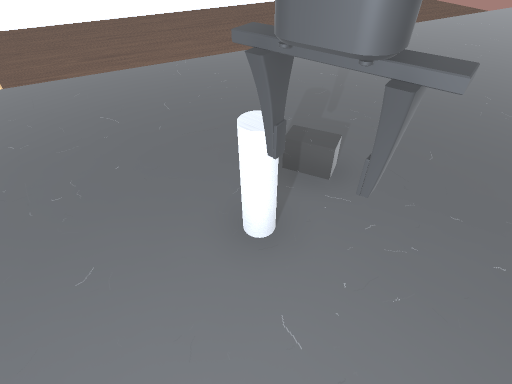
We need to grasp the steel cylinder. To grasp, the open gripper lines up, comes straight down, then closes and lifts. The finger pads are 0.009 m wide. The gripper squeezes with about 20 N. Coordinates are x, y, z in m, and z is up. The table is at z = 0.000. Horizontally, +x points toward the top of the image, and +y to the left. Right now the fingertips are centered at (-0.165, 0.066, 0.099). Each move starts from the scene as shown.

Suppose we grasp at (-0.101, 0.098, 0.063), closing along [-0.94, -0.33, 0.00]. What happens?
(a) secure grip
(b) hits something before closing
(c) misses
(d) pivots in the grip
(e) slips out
b

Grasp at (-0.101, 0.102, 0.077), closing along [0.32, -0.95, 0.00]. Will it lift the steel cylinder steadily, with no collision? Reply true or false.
false

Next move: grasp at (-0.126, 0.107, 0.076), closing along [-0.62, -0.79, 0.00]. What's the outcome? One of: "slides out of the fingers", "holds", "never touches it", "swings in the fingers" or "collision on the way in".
slides out of the fingers

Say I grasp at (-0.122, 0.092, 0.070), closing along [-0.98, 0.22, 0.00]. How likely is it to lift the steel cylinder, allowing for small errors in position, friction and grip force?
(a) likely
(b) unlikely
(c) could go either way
c
